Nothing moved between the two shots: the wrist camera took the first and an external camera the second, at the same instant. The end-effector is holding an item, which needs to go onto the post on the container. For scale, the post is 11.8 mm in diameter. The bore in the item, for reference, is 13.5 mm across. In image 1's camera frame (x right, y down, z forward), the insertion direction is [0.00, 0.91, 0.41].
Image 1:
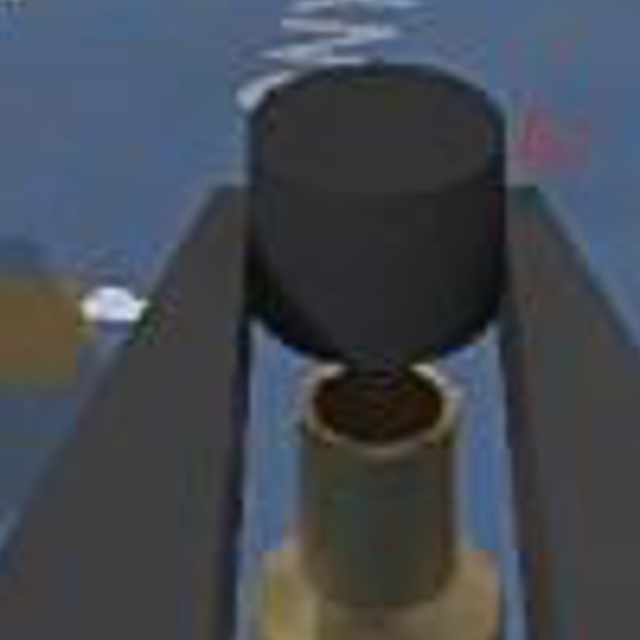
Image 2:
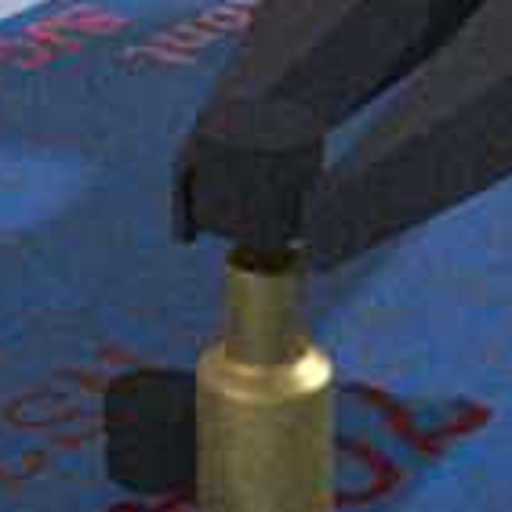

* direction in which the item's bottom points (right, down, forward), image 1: [0.01, 0.90, 0.43]
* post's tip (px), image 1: (378, 402)
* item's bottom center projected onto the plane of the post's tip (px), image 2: (258, 264)
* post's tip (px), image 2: (264, 256)
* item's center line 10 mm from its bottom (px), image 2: (259, 150)
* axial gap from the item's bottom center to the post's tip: 7.4 mm
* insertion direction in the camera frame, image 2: [0.02, 0.95, 0.32]
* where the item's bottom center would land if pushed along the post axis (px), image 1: (376, 381)
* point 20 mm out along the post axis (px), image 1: (380, 160)
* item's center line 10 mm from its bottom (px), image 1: (376, 176)
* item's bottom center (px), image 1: (376, 296)
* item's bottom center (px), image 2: (257, 216)
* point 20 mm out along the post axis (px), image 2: (264, 126)
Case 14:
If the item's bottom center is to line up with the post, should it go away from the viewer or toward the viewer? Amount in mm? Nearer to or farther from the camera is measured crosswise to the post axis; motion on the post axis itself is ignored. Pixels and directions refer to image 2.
2.3 mm away
